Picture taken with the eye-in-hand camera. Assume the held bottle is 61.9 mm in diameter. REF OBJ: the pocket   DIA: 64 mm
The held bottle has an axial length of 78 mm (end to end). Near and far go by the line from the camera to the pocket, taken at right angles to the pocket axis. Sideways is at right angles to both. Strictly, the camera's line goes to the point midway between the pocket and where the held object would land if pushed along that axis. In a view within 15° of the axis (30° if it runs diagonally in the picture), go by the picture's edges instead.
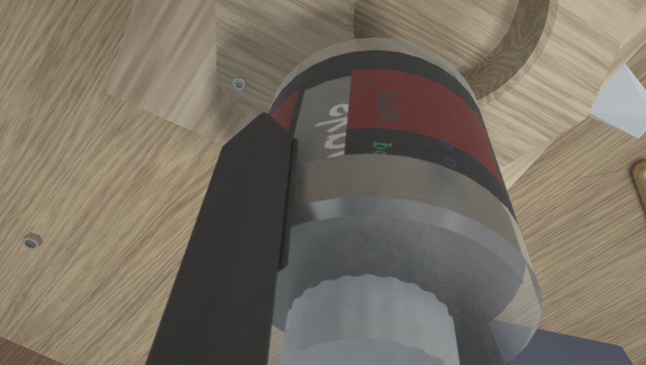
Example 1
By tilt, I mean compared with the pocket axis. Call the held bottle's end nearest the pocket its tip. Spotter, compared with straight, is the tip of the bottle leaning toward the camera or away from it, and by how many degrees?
Toward the camera, 2°

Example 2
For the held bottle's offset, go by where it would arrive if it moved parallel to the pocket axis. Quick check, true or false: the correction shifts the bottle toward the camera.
True

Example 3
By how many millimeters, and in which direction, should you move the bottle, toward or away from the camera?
8.1 mm toward the camera

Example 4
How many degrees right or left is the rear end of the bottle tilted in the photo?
7° left.

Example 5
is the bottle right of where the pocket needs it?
no

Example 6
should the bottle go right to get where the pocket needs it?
yes
